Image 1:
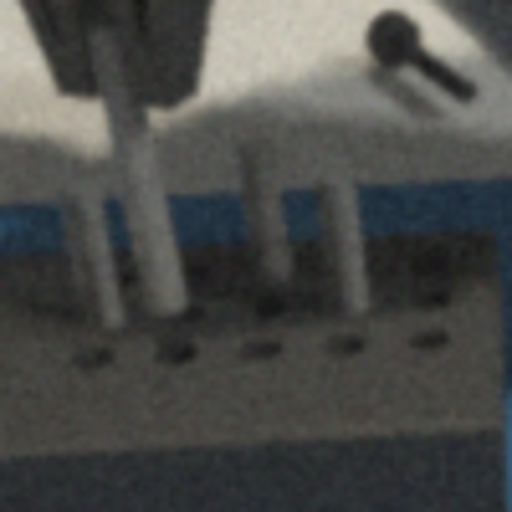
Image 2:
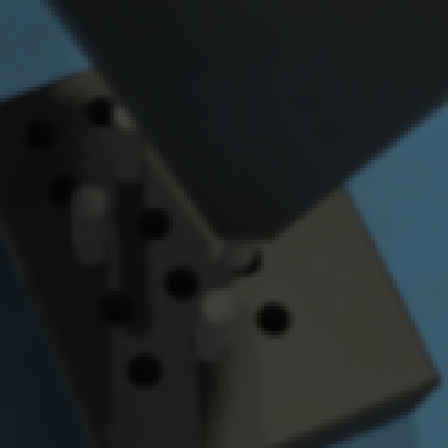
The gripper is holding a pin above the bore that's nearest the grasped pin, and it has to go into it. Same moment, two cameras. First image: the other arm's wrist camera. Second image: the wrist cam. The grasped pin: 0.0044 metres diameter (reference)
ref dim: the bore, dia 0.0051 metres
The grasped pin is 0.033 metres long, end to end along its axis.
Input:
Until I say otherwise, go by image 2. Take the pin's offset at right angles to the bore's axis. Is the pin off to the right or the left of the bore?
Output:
It's off to the left.
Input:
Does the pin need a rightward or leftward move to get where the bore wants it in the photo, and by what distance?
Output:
Rightward, 1.3 mm
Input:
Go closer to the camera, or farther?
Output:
Farther.
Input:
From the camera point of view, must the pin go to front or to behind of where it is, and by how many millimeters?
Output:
To behind, 1.6 mm
